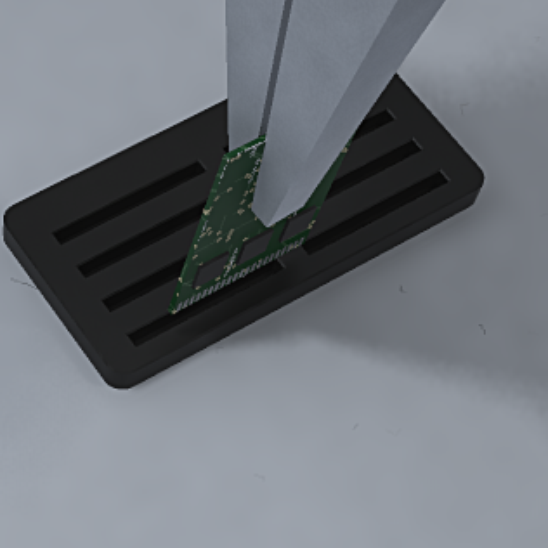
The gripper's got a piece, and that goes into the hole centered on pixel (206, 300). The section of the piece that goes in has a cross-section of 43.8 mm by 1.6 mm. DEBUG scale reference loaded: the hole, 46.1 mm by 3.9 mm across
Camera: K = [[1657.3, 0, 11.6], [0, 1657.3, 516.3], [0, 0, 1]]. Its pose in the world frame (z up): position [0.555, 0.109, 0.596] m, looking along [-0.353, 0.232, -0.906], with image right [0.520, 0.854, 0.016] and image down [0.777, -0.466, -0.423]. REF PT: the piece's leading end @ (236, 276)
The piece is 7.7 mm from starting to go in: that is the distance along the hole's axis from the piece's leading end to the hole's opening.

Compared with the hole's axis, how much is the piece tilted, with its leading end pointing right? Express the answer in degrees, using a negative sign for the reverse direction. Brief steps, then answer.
Leading end at (236, 276)
20 mm back along its center line: (256, 229)
If it were straight, that would be at (248, 231)
The difference has a component of 7.6 px right
At about 4.13 px/mm, that's 7.6 / 4.13 = 1.8 mm
Its top leans asin(1.8 / 20) = 5° that way, so its leading end points left
=> -5

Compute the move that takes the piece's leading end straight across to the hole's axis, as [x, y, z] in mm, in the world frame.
[-1.6, -7.0, 0.0]

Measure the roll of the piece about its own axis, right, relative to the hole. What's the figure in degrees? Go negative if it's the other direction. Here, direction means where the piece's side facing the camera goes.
3

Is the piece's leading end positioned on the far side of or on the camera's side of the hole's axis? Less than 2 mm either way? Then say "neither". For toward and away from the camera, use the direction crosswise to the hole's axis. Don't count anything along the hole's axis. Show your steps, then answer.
Leading end at (236, 276), hole at (206, 300)
Gap along the axis ≈ 7.7 mm
Pushed straight in, it lands at (232, 293)
Its miss has a component of 12.7 px away from the camera
Scale that way ≈ 3.27 px/mm
Offset = 12.7 / 3.27 = 3.9 mm
=> far side

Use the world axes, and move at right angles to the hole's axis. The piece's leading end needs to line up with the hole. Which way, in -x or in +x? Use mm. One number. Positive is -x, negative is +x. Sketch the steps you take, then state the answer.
Move right ≈ -6.1 mm, along [0.72, 0.70, 0.00]
Move away from the camera ≈ -3.9 mm, along [-0.70, 0.72, 0.00]
x: -6.1 × 0.72 + -3.9 × -0.7 = -1.7 mm
=> 1.7

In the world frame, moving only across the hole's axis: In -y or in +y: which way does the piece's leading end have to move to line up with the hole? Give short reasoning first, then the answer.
Move right ≈ -6.1 mm, along [0.72, 0.70, 0.00]
Move away from the camera ≈ -3.9 mm, along [-0.70, 0.72, 0.00]
y: -6.1 × 0.7 + -3.9 × 0.72 = -7.1 mm
=> -y

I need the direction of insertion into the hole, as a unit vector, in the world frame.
[0.00, 0.00, -1.00]
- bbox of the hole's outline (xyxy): [127, 256, 284, 345]
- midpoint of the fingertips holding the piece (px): (265, 200)
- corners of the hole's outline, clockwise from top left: (127, 334), (275, 256), (284, 267), (136, 345)
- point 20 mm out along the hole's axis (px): (216, 256)
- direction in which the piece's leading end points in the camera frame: [-0.12, 0.45, 0.89]
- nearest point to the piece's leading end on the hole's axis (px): (210, 283)
